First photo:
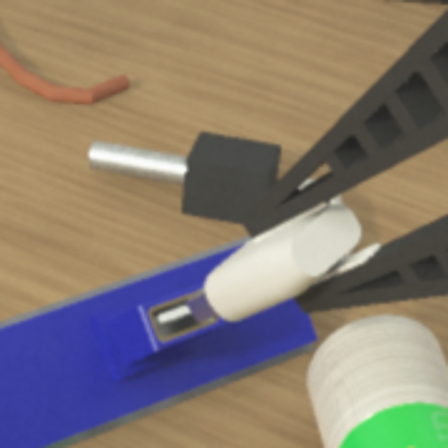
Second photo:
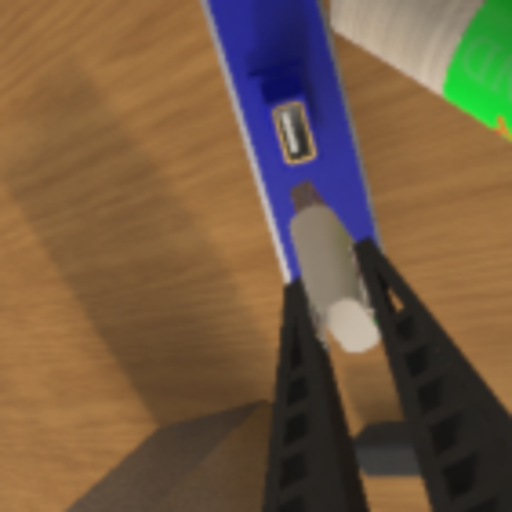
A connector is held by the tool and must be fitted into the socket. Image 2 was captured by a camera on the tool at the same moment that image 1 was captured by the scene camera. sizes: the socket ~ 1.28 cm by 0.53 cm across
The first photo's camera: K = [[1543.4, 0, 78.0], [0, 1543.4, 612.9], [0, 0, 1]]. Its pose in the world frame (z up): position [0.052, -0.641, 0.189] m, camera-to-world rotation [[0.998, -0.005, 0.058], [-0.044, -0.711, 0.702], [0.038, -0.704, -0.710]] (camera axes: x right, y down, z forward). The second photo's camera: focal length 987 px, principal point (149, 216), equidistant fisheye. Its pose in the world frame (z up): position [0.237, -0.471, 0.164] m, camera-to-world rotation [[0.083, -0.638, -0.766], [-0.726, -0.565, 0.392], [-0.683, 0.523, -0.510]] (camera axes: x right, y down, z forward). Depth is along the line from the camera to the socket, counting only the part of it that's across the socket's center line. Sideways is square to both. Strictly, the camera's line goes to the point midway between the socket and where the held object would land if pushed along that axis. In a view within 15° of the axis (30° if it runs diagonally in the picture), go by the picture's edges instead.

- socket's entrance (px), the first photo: (183, 315)
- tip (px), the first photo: (215, 293)
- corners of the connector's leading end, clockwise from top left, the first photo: (183, 303), (232, 262), (247, 283), (199, 324)
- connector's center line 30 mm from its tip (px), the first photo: (299, 253)
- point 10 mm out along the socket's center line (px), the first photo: (210, 302)
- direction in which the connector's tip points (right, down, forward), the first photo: [-0.34, 0.01, 0.94]
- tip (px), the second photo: (313, 203)
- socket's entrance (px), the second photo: (294, 133)
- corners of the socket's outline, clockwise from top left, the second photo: (275, 110), (298, 104), (312, 155), (289, 161)
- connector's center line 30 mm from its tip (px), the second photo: (342, 296)
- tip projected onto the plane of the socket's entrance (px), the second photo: (299, 158)
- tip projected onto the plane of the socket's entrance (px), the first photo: (156, 322)
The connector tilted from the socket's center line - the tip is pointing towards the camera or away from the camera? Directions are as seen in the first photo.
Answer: away
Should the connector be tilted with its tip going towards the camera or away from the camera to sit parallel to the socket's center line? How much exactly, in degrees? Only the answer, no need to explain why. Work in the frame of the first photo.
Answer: towards, 5.8°
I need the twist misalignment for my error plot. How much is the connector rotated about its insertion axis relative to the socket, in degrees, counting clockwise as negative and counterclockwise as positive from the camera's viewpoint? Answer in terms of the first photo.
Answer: 17.7°
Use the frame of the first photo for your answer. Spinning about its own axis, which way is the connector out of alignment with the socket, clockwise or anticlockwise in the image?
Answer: It's out anticlockwise.
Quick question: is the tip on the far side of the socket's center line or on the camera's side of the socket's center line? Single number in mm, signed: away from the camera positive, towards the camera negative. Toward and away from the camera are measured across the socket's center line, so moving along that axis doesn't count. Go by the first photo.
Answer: -6.0
